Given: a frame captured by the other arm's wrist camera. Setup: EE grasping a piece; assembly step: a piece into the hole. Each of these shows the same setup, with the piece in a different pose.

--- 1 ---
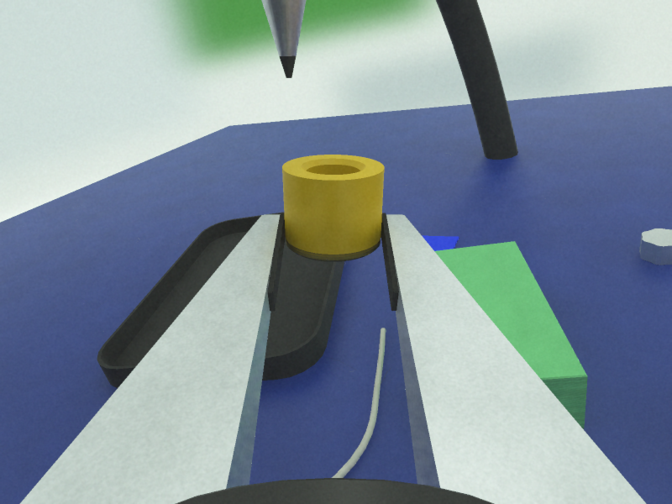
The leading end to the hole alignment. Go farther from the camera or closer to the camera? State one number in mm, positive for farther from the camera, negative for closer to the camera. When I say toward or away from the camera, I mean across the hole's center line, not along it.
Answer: +0.8

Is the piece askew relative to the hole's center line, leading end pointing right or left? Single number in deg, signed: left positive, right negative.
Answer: -2

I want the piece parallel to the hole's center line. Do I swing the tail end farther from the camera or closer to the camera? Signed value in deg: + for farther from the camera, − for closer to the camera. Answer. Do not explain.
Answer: 0

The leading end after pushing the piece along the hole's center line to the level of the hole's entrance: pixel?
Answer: (292, 167)

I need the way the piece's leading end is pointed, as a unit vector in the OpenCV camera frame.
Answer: [0.03, 0.91, 0.42]

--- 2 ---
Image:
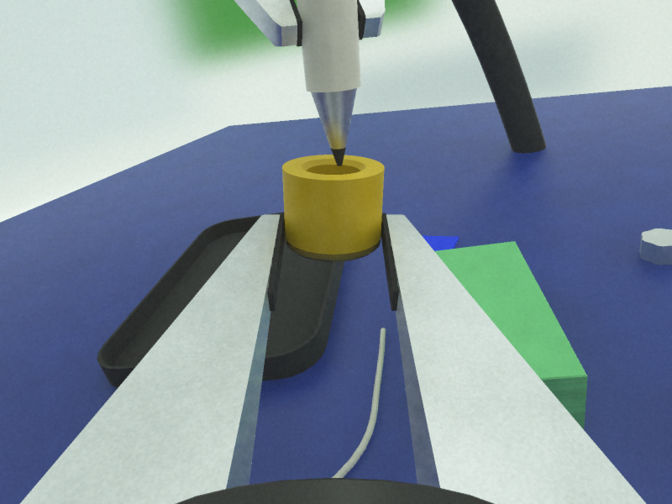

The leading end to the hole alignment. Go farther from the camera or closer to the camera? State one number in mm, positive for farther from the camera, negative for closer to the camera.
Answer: -0.1

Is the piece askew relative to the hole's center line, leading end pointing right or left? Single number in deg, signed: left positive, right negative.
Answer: -5

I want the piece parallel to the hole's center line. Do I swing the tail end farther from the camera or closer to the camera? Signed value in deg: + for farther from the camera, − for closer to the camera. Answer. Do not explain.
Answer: +3

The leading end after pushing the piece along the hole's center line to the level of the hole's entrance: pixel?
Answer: (339, 166)

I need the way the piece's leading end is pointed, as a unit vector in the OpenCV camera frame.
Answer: [0.08, 0.88, 0.47]

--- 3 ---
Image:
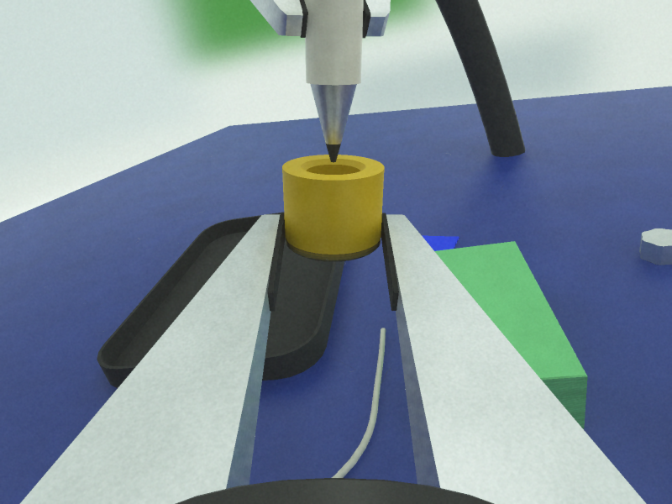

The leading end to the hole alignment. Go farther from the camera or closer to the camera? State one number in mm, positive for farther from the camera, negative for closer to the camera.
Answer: 0.0

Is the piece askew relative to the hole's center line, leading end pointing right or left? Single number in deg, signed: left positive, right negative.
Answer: 0

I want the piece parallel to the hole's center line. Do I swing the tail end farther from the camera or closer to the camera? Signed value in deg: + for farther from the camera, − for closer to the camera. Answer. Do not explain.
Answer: 0

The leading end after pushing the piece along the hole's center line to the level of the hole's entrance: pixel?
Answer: (333, 166)

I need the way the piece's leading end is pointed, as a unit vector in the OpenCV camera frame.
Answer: [-0.01, 0.91, 0.42]

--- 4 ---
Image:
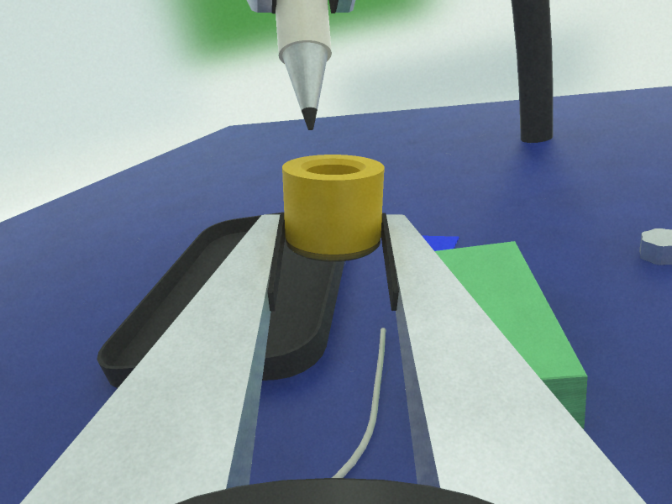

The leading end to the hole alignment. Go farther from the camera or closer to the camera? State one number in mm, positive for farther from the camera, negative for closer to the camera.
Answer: +2.4

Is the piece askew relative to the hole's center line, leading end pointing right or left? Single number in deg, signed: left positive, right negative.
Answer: -4

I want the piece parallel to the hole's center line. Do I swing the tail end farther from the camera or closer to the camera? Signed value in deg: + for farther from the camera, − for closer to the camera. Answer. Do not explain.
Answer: -31

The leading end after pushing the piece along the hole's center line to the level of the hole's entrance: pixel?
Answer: (311, 168)

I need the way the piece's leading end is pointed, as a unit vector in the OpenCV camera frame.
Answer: [0.08, 0.99, -0.10]

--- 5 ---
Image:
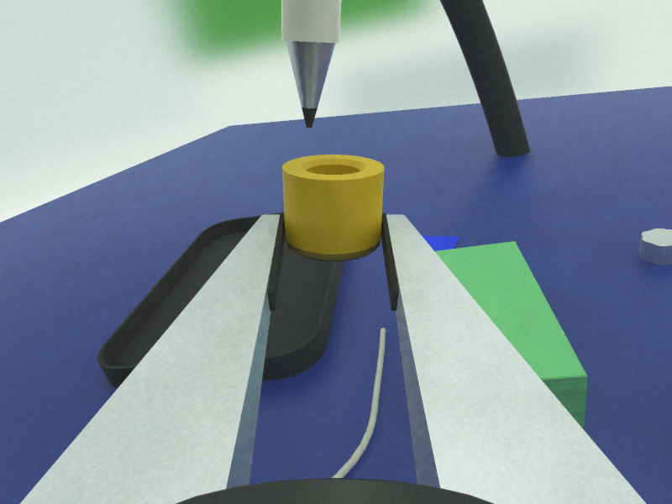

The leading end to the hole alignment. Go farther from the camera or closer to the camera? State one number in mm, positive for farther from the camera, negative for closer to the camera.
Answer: +1.3

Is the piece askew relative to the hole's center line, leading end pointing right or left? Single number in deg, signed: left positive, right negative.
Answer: +2

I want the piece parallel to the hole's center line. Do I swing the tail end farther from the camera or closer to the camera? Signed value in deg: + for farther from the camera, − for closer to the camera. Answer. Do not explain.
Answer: 0

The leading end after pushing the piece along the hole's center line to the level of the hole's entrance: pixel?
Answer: (309, 167)

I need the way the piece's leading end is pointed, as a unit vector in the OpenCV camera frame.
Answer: [-0.04, 0.91, 0.41]

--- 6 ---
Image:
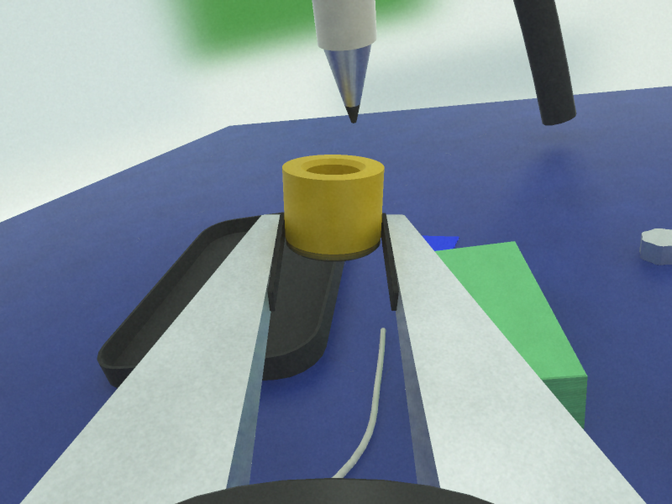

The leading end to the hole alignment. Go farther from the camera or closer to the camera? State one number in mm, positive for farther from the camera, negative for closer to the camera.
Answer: -0.6

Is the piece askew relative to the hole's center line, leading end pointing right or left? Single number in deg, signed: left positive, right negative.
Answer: -6

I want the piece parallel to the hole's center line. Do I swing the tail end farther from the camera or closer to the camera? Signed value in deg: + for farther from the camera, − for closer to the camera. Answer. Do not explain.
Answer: +16

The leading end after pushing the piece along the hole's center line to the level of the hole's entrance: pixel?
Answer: (352, 165)

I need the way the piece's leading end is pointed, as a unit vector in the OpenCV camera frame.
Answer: [0.10, 0.76, 0.64]

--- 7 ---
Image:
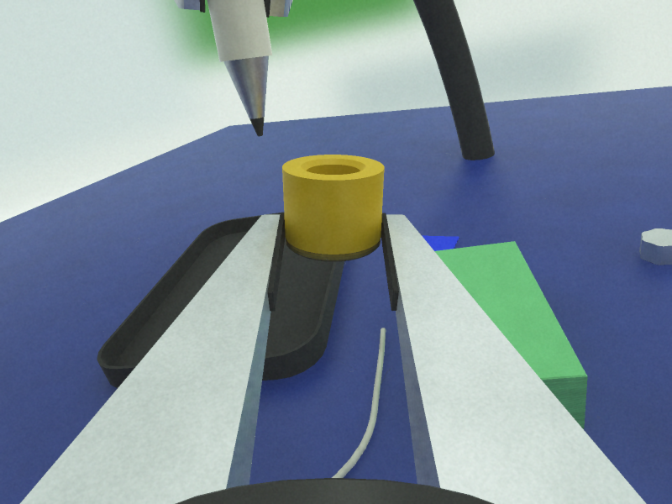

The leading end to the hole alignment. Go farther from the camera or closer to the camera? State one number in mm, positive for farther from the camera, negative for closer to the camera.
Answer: -10.8

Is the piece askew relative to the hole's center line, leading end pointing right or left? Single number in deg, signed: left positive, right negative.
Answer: -7

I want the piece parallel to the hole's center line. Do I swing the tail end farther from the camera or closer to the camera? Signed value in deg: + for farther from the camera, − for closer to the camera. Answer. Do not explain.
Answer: -2

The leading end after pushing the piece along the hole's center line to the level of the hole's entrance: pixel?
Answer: (261, 158)

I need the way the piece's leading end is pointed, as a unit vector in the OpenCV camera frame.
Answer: [0.12, 0.91, 0.40]

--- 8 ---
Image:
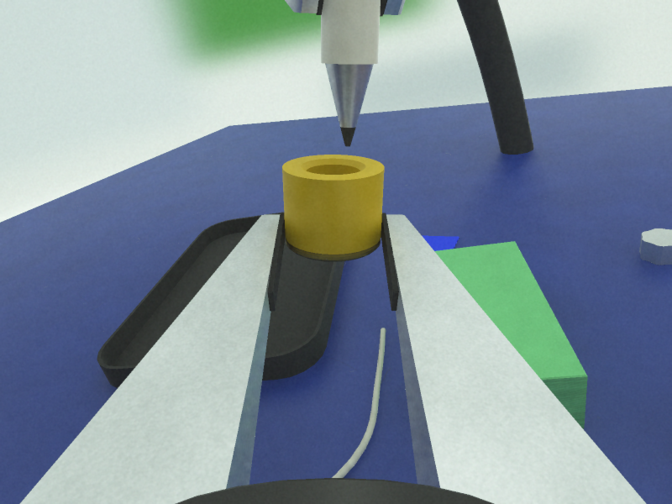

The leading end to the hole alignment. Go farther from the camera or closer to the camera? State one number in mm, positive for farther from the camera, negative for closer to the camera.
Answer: +2.0

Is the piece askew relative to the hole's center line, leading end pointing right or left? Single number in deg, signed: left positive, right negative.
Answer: 0

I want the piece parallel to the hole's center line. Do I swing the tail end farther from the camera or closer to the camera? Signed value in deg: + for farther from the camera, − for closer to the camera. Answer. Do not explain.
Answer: -1

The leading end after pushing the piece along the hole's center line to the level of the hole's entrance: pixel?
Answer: (347, 167)

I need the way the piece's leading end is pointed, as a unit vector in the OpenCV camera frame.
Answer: [-0.01, 0.91, 0.41]
